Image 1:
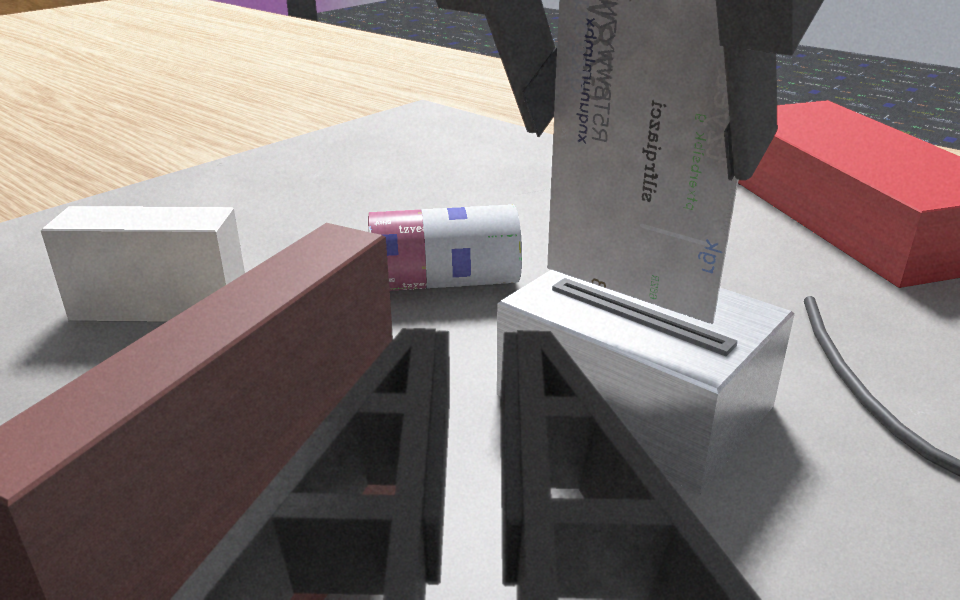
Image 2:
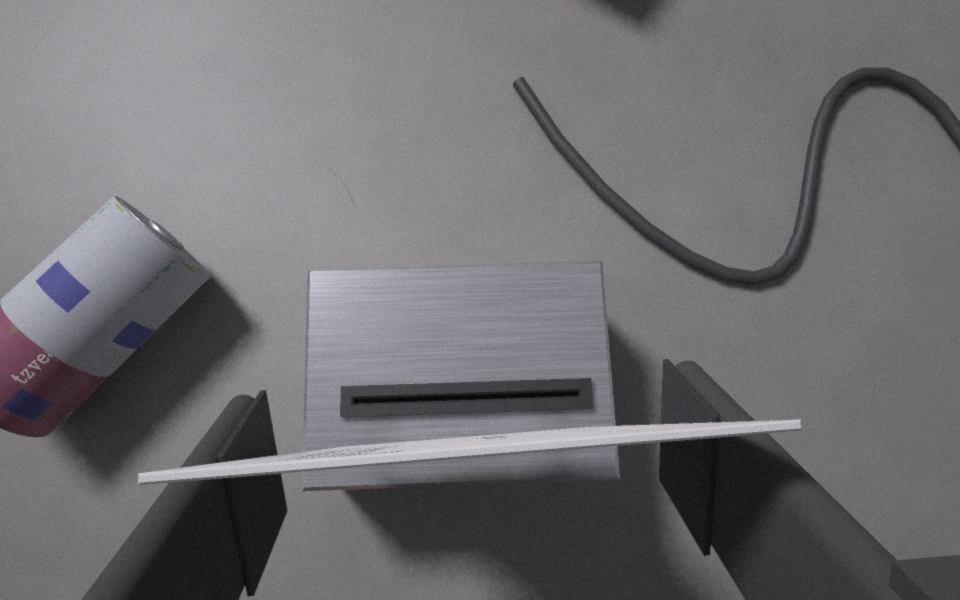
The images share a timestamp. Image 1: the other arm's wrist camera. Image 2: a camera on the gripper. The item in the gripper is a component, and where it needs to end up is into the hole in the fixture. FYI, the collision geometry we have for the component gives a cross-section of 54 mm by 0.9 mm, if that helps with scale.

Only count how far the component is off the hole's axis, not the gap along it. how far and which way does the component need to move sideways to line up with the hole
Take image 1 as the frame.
5 mm right

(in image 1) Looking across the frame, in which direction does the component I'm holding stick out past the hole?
To the left.

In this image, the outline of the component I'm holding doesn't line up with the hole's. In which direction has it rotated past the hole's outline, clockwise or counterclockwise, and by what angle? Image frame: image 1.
Counterclockwise, 3°.

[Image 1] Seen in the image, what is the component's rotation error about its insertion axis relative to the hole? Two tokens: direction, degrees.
anticlockwise 3

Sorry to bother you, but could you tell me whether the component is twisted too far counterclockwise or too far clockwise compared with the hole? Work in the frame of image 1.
Counterclockwise

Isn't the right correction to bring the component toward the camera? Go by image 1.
No
